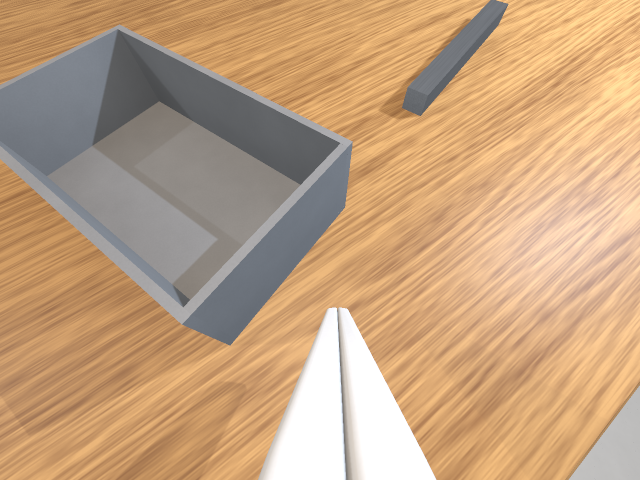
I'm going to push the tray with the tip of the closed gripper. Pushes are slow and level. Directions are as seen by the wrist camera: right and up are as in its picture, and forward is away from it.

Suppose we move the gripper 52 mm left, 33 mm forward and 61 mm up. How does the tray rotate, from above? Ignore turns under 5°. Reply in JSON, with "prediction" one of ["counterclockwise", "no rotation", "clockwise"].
{"prediction": "counterclockwise"}
